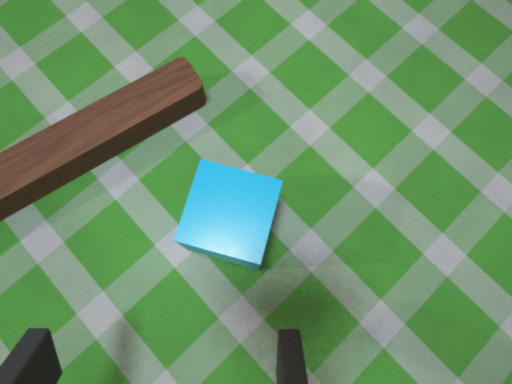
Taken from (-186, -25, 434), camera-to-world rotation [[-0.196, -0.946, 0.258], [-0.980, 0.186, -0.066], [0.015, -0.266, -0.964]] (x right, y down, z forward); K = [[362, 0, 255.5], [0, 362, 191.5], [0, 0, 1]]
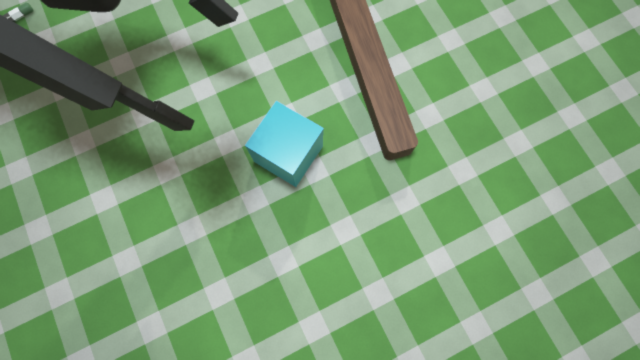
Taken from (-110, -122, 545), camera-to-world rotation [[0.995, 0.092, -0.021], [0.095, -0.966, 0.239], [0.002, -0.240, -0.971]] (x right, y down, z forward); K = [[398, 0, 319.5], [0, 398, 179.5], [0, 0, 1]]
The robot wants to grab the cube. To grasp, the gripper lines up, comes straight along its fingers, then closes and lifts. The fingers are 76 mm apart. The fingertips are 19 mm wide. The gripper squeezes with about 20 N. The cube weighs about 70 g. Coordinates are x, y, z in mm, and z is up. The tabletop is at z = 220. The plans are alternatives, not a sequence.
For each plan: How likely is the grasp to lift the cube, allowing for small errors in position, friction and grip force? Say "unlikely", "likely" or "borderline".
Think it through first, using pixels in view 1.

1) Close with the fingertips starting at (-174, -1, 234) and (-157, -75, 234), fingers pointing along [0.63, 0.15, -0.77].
Open fingertips: (203, 277) and (328, 220)
Their height above the table: 14 mm
Way in: clear.
The fingers overlap it by 23 mm from their tips.
They only catch its edge, so the first finger pushes it aside.
Answer: unlikely

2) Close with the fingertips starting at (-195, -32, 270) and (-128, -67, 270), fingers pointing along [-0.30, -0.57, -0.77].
Open fingertips: (270, 309) and (313, 152)
Their height above the table: 50 mm
Way in: clear.
Between the pads: nothing. They close 3 mm to the side of it.
Answer: unlikely

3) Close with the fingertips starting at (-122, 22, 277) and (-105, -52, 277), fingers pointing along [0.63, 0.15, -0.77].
Open fingertips: (123, 169) and (274, 108)
Their height above the table: 57 mm
Way in: clear.
Between the pads: nothing. They close 12 mm to the side of it.
Answer: unlikely
